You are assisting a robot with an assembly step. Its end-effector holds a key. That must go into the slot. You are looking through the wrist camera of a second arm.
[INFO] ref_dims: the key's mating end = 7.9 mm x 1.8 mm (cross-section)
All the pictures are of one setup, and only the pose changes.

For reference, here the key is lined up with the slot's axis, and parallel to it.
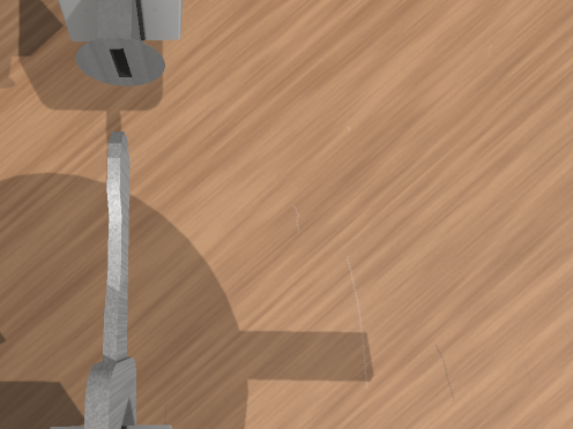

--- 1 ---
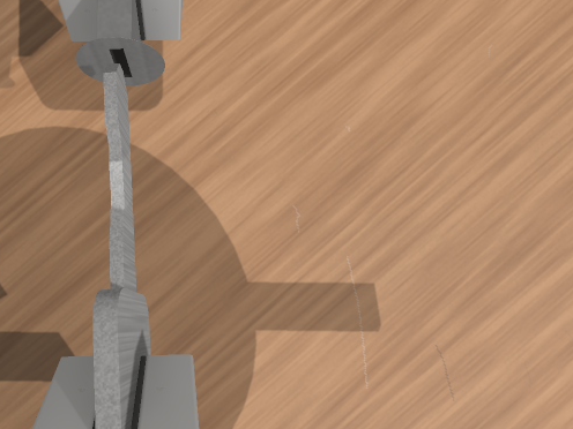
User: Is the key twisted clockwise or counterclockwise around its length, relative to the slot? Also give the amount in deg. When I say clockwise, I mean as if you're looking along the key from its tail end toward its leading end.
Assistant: counterclockwise, 2.5°
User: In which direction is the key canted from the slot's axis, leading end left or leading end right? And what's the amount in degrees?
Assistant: left, 3.1°
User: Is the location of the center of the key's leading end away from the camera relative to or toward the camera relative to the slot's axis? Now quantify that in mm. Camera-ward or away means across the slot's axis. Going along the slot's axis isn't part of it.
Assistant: toward, 3.4 mm

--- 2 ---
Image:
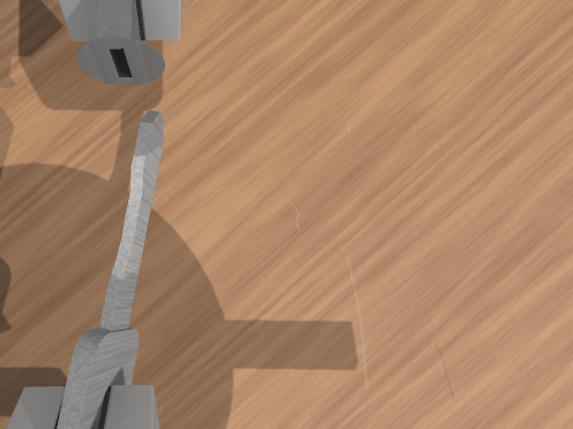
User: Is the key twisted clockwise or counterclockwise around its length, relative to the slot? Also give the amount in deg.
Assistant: counterclockwise, 6.9°
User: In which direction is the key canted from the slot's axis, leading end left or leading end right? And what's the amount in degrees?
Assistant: right, 10.1°

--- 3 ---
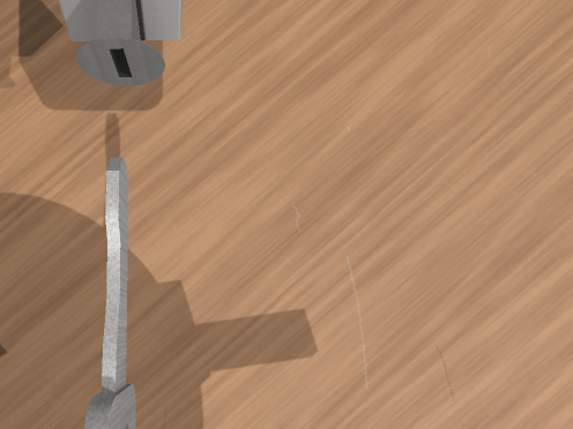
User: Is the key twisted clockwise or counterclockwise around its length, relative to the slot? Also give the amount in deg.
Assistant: 0.0°
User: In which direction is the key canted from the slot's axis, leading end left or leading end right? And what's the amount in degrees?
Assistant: left, 0.1°
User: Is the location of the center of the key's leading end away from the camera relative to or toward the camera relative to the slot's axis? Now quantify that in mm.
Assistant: away, 0.1 mm

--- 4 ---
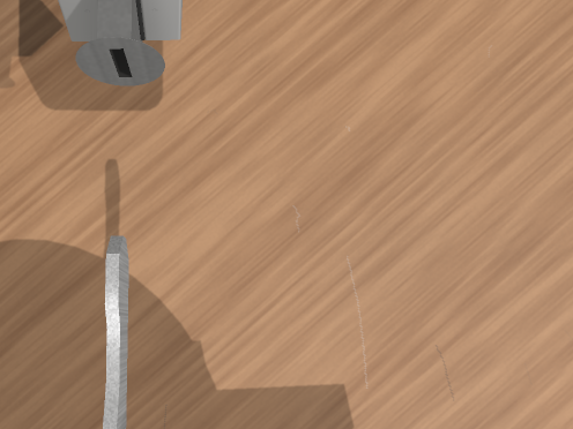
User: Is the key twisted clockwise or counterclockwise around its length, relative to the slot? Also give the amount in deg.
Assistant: 0.0°
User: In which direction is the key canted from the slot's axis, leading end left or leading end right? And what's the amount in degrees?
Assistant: right, 0.1°
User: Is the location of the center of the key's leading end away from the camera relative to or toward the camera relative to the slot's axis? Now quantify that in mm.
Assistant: away, 0.1 mm

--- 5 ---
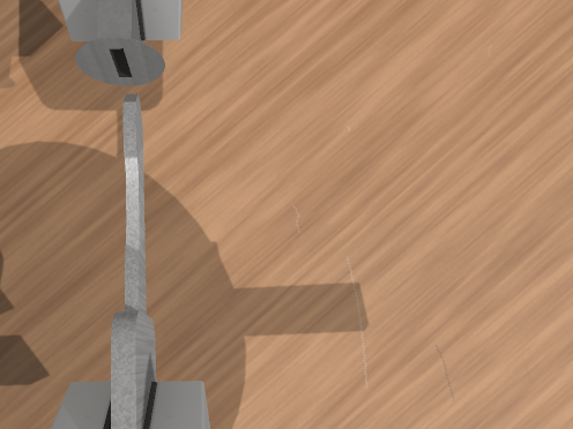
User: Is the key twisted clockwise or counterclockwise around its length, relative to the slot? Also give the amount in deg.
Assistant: clockwise, 0.3°
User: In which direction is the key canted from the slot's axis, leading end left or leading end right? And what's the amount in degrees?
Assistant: left, 1.4°
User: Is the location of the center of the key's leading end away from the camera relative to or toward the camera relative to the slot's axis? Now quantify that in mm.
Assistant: toward, 0.5 mm
